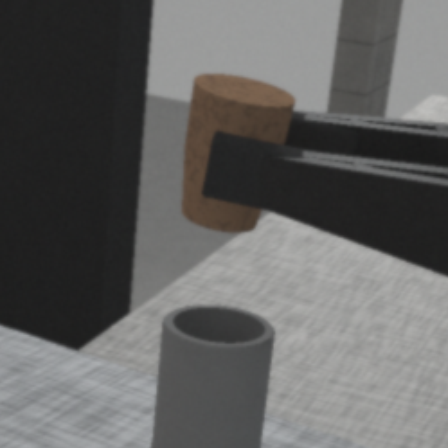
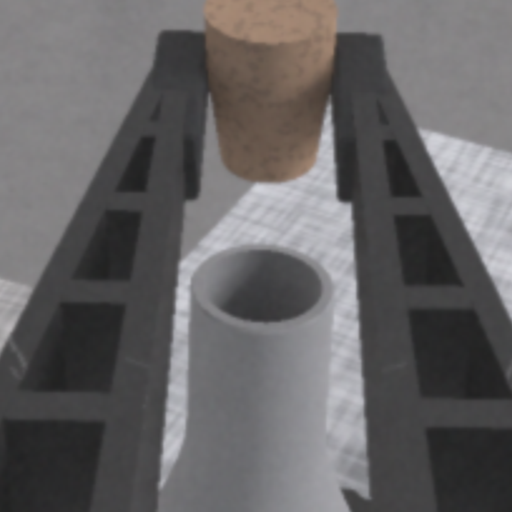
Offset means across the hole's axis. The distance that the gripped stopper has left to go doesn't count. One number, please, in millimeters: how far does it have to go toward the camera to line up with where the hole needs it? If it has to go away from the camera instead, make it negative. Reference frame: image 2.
+2.1 mm
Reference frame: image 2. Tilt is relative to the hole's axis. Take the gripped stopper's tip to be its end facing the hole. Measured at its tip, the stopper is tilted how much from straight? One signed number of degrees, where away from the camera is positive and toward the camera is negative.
+5°
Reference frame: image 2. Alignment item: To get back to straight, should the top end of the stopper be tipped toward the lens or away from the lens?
The top end should be tipped 5° away from the lens.
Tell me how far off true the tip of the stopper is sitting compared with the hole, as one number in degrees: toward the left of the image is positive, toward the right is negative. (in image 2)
-2°
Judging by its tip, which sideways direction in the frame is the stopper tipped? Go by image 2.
Right
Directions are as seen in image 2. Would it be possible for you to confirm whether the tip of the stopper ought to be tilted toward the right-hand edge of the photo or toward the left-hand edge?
It ought to be tilted toward the left-hand edge.
